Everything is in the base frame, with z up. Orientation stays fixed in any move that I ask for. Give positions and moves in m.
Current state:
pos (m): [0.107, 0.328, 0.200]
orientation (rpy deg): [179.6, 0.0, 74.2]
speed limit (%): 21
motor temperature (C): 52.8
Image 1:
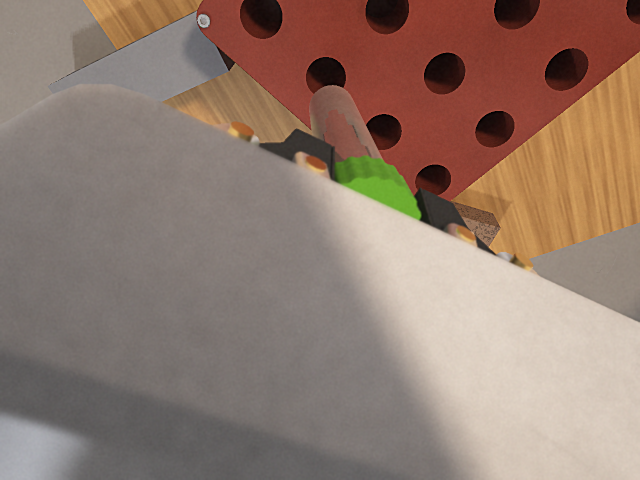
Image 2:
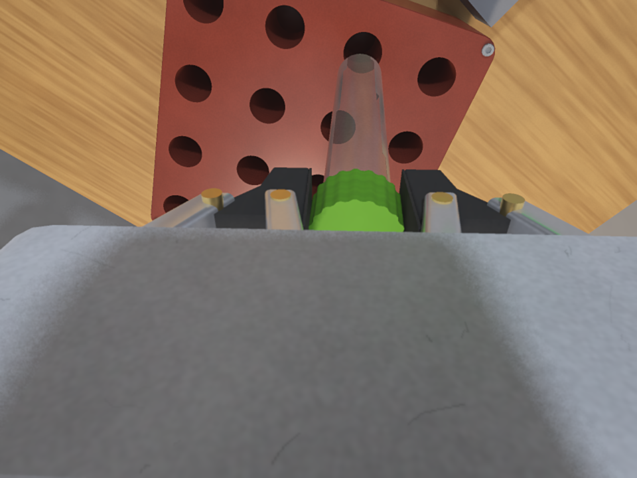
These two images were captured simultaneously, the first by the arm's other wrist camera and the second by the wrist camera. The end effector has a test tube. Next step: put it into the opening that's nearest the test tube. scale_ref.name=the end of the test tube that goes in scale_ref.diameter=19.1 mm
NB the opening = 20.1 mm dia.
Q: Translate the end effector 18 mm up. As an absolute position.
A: [0.107, 0.328, 0.218]
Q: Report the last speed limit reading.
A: 21%
